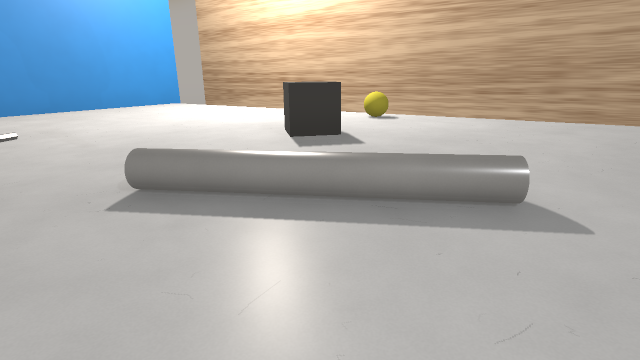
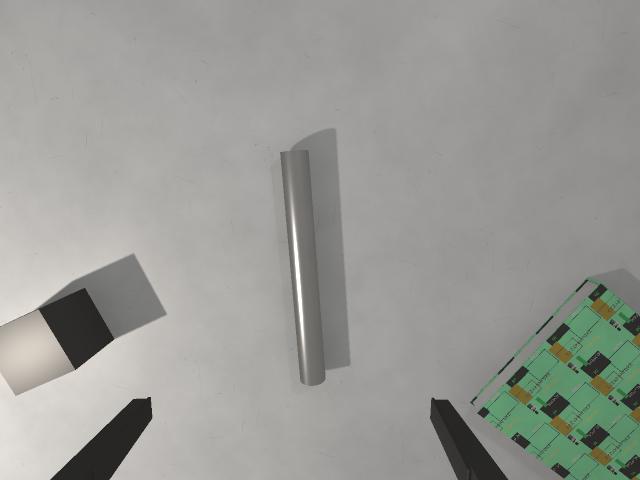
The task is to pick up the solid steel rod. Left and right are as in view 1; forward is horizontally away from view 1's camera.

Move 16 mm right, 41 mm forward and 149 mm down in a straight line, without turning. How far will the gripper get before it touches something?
All the way
